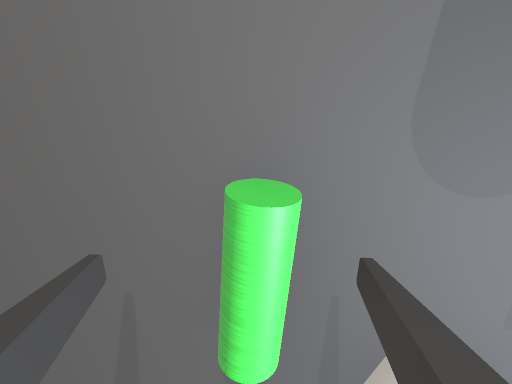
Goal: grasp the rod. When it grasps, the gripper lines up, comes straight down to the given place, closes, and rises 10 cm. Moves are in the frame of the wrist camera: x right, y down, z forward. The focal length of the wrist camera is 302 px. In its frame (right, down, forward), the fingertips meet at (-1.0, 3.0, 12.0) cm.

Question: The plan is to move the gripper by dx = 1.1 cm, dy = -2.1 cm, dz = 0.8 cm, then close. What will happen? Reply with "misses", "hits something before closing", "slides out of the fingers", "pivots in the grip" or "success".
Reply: success
